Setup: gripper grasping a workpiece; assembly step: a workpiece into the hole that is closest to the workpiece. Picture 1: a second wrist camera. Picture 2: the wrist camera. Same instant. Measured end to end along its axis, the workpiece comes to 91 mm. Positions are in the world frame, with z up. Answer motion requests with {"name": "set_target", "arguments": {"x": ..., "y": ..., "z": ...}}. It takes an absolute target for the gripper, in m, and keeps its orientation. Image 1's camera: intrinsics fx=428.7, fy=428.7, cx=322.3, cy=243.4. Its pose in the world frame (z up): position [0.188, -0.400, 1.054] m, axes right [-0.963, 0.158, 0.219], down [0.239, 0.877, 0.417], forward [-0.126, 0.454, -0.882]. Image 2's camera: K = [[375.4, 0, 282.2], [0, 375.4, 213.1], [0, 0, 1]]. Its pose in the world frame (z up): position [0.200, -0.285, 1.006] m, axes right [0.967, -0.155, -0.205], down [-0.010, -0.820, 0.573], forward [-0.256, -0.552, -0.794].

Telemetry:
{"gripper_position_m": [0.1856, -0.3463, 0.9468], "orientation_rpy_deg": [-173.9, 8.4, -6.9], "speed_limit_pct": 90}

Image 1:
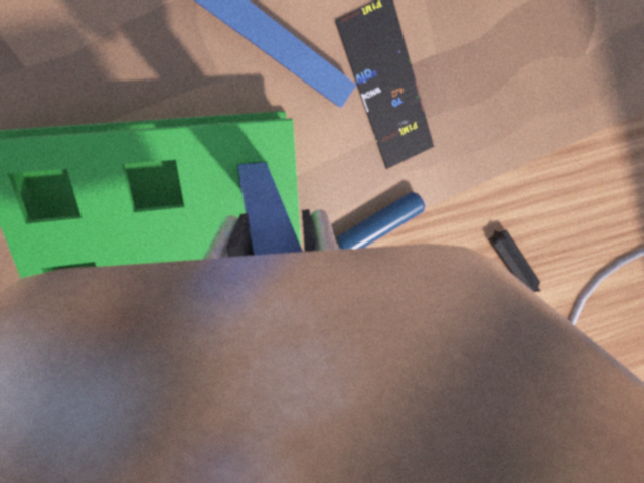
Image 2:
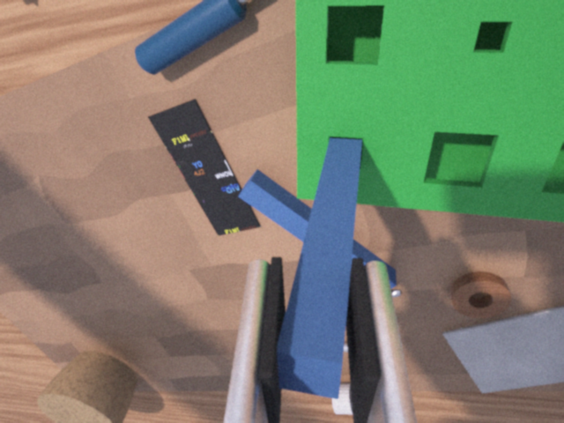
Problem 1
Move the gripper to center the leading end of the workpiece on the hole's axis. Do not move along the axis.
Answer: {"name": "set_target", "arguments": {"x": 0.1856, "y": -0.3462, "z": 0.9468}}
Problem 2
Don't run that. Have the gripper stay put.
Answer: {"name": "set_target", "arguments": {"x": 0.1856, "y": -0.3463, "z": 0.9468}}
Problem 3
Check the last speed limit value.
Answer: 90%
